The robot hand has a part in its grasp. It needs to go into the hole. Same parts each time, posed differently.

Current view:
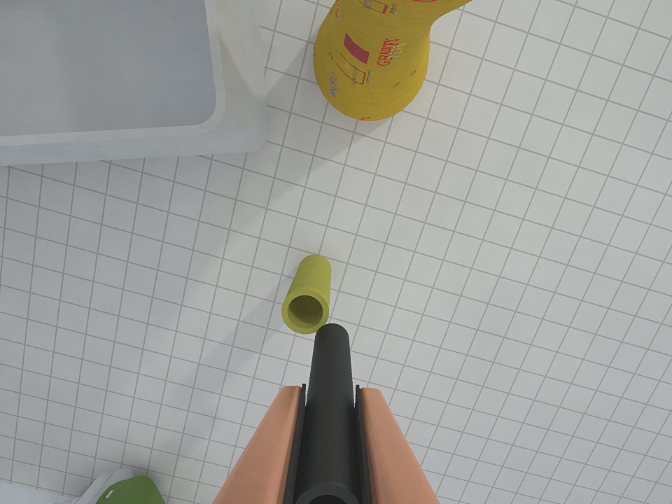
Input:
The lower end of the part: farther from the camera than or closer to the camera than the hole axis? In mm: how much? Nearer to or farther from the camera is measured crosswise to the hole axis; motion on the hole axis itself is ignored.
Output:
farther, 8.0 mm
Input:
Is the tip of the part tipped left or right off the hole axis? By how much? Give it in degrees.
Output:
0.0°
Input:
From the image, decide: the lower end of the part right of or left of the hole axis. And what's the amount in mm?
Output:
right, 9.8 mm
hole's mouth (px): [305, 312]
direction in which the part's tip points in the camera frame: [0.00, -0.21, 0.98]
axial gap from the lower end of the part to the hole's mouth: 0.9 mm

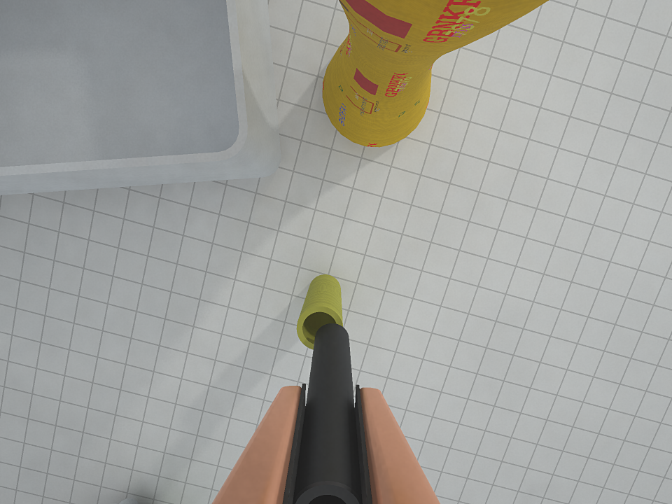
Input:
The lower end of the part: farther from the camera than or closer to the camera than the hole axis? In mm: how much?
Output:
farther, 2.4 mm
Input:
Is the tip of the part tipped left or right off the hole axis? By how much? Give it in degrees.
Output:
left, 0.3°
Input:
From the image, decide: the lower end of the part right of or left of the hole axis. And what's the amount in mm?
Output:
right, 4.3 mm
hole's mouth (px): [319, 328]
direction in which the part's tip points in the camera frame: [0.00, -0.21, 0.98]
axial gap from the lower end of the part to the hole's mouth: 2.2 mm

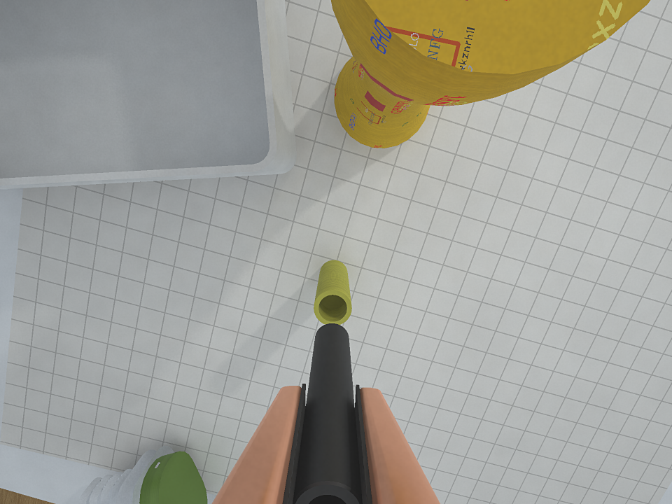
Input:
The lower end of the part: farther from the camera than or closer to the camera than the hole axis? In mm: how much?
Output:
0.0 mm
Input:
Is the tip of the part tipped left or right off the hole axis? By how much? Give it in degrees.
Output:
0.0°
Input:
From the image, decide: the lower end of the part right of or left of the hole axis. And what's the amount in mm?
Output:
0.0 mm
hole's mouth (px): [332, 308]
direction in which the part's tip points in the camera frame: [0.00, -0.21, 0.98]
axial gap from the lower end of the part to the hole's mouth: 26.9 mm

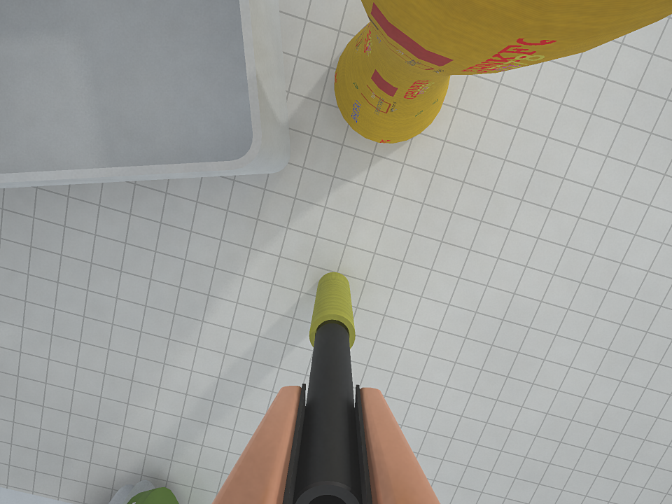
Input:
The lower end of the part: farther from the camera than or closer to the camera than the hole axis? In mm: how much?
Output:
0.0 mm
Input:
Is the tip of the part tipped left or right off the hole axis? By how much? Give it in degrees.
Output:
left, 0.1°
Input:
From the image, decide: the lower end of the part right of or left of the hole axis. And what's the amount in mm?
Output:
left, 0.1 mm
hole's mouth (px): [332, 335]
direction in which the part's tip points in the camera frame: [0.00, -0.21, 0.98]
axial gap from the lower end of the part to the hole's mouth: 2.5 mm

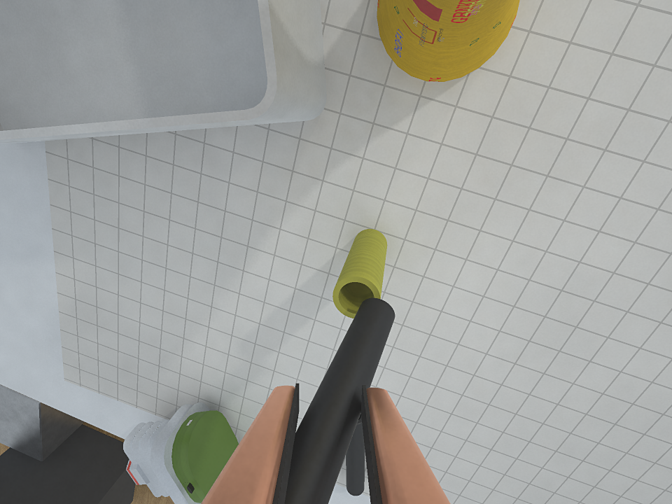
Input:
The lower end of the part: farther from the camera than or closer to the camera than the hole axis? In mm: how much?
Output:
farther, 1.4 mm
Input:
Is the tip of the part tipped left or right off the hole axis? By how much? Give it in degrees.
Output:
right, 9.9°
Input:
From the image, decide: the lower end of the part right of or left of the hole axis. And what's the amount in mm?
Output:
right, 7.4 mm
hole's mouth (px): [356, 298]
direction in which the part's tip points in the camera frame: [0.37, -0.49, 0.79]
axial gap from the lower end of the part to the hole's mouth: 3.6 mm

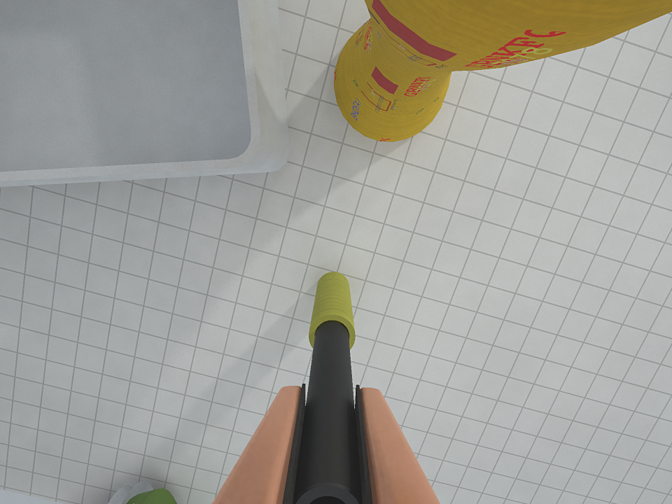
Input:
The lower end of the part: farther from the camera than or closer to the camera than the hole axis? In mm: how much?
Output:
farther, 0.1 mm
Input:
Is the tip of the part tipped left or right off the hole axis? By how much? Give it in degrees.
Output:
left, 0.1°
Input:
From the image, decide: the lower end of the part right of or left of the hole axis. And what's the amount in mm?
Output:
left, 0.1 mm
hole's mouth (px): [332, 336]
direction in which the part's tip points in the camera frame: [0.00, -0.22, 0.97]
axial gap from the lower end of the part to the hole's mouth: 1.2 mm
